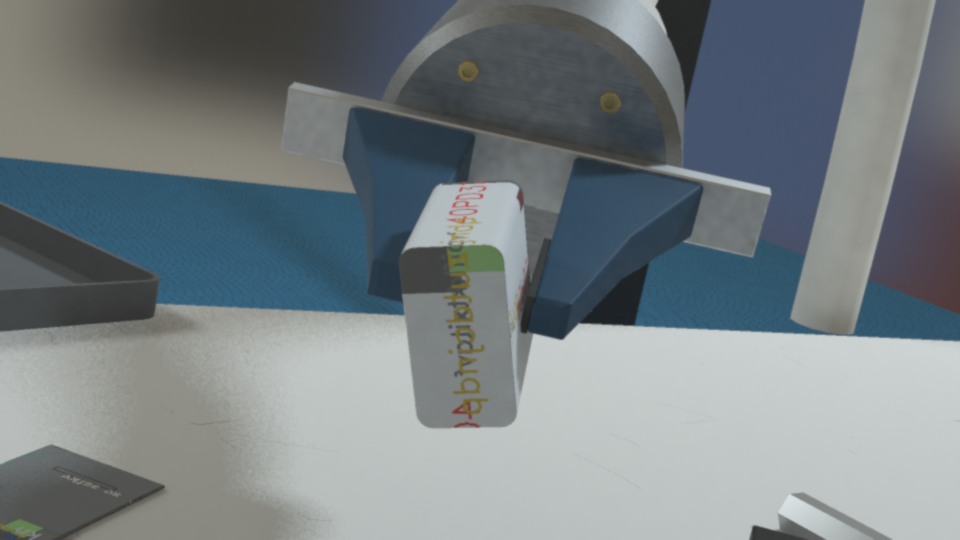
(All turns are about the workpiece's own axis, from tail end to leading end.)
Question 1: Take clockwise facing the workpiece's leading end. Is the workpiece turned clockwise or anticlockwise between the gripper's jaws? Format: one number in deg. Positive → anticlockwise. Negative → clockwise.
15
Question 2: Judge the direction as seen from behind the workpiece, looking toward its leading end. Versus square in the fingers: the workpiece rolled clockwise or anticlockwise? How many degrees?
15 deg clockwise
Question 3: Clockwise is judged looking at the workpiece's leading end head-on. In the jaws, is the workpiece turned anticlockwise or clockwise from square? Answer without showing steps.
Anticlockwise
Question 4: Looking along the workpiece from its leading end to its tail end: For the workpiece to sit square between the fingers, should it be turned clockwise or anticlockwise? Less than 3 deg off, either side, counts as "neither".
Clockwise
